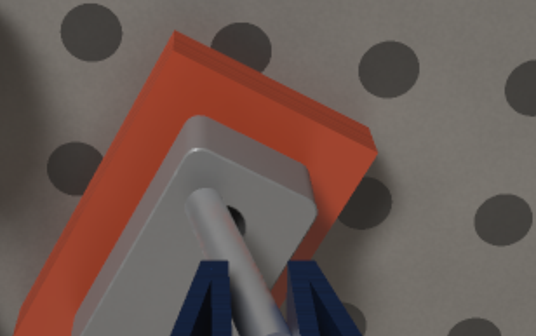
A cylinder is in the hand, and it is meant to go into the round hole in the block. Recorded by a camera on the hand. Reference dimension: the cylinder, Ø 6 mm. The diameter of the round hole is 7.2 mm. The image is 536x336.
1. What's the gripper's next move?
Swing the cylinder's tail end 13.9° to the left and 4.4° toward the viewer, pivoting on its tip. Shift the cylinder 2.7 mm to the right and 5.1 mm away from the viewer. Then guide it straight in.
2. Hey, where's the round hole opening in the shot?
[221, 227]
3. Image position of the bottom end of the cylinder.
[203, 205]
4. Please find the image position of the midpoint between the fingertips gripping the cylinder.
[257, 294]
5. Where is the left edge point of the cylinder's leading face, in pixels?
[184, 208]
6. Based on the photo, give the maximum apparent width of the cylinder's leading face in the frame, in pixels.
40
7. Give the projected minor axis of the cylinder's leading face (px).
33
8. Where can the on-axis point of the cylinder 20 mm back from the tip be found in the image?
[240, 282]
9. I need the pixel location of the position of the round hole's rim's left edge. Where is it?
[198, 227]
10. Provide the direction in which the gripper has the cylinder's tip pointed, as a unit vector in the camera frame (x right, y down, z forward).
[-0.24, -0.36, 0.90]
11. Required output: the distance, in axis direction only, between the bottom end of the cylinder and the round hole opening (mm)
2.5
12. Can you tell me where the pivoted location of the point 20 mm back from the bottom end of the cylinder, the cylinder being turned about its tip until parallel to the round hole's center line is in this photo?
[204, 276]
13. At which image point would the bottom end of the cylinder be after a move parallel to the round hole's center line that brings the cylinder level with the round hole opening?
[203, 197]
